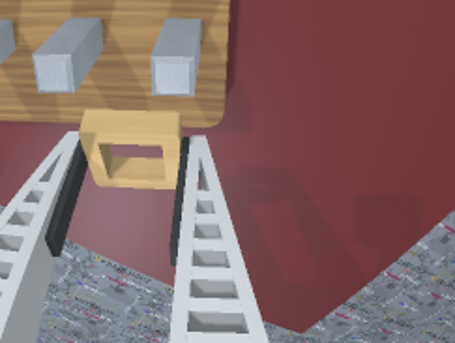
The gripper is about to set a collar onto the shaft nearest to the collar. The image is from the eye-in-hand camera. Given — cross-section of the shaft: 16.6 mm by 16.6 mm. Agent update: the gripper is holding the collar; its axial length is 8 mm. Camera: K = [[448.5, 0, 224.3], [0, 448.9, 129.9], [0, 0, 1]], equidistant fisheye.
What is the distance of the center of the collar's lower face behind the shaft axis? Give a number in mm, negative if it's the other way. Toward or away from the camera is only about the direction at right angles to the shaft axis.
2.1
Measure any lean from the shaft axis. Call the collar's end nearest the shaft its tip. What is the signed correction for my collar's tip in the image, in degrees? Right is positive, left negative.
6°
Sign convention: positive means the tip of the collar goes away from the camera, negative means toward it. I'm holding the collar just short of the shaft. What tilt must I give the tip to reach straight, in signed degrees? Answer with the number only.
19
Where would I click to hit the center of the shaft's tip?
(172, 78)
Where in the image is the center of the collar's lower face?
(137, 140)
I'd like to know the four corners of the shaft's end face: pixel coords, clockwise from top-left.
(155, 62), (189, 63), (188, 94), (156, 93)
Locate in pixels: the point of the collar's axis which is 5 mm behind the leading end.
(134, 153)
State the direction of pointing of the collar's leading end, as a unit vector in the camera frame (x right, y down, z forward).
[0.01, -0.78, 0.62]
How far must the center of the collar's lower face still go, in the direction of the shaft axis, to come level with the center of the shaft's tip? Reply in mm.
42.3 mm
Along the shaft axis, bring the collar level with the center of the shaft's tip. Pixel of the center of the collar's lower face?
(156, 79)
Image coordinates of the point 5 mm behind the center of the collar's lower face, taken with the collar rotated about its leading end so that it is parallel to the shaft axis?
(134, 149)
